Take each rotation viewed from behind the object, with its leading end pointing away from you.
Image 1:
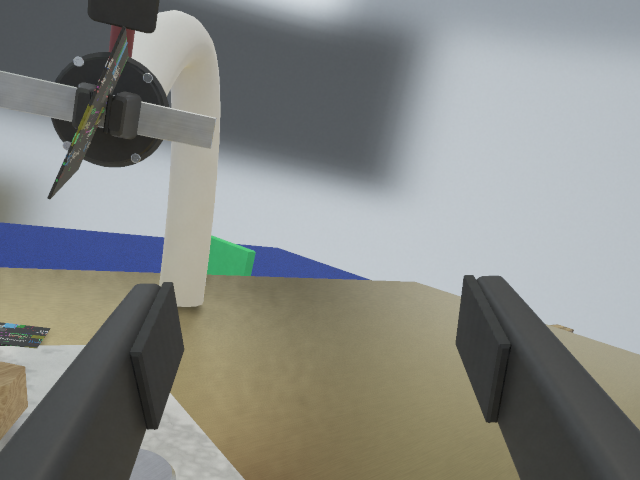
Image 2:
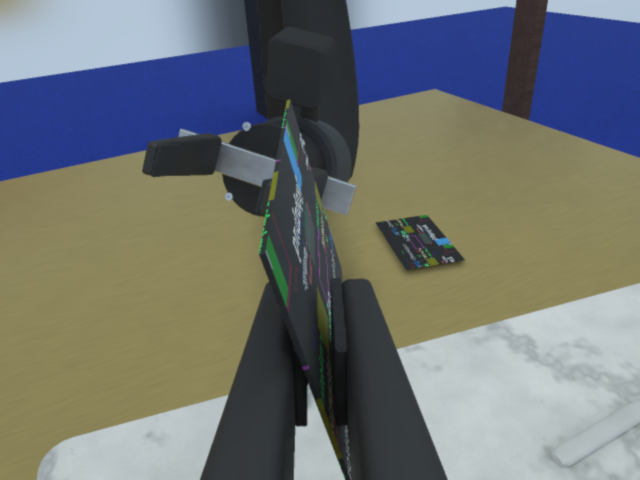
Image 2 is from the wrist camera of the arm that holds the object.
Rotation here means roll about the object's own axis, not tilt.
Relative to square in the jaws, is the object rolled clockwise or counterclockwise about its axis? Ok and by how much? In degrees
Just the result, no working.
Counterclockwise, 15°
